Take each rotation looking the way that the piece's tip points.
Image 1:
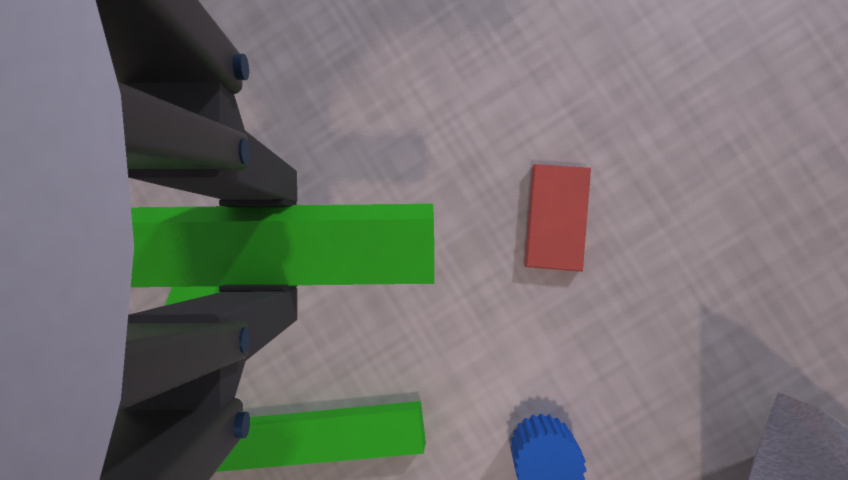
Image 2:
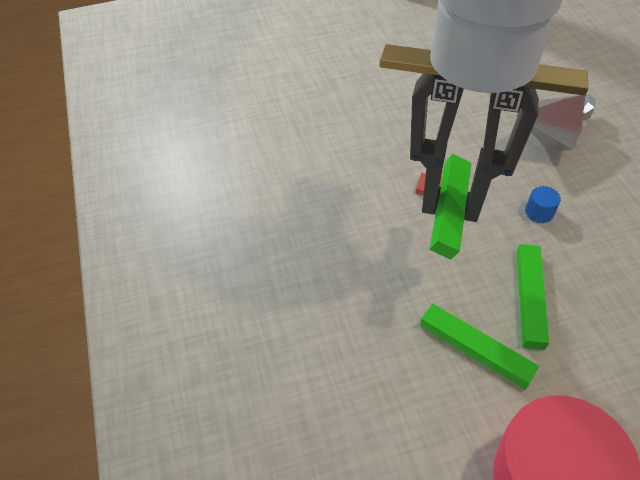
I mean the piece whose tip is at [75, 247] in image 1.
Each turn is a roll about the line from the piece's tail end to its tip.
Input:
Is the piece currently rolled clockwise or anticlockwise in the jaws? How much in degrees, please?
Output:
anticlockwise, 22.5°
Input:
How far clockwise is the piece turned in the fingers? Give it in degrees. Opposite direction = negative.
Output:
-22.5
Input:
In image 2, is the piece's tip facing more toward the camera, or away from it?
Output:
toward
